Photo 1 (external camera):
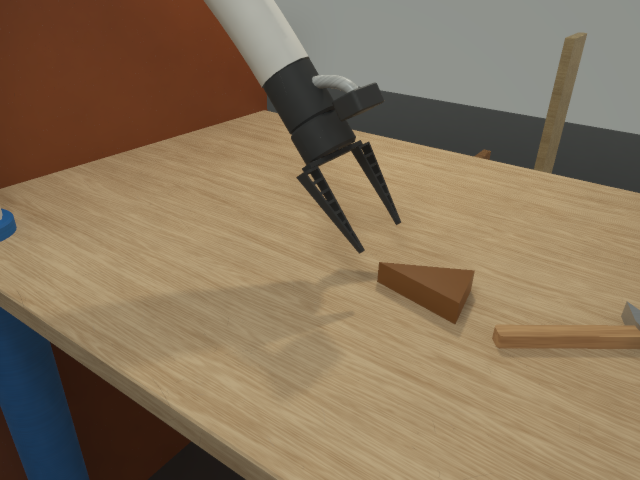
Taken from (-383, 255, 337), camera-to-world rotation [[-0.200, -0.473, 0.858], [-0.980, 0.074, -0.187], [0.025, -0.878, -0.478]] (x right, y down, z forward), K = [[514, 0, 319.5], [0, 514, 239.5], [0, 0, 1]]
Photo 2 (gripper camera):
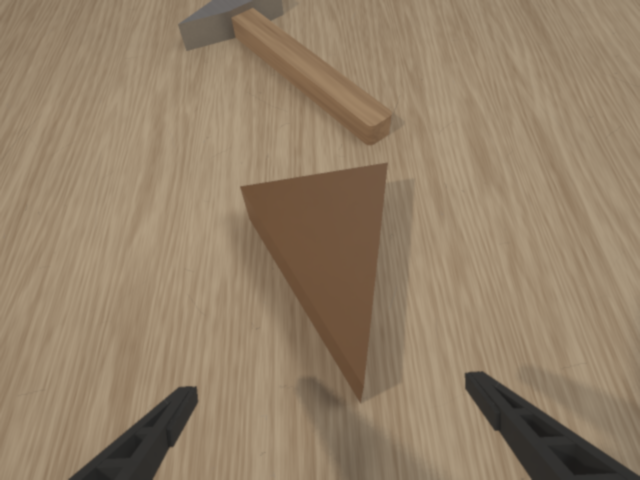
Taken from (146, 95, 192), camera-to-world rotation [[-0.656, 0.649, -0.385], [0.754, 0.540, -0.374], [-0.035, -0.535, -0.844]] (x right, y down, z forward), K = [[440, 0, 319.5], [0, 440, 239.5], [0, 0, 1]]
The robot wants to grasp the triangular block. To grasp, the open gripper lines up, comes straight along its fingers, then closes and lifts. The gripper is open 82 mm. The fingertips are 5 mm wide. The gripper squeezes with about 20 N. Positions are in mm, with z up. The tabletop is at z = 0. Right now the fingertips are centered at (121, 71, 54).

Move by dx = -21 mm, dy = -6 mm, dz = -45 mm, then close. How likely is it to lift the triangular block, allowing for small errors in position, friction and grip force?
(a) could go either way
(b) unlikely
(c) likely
a
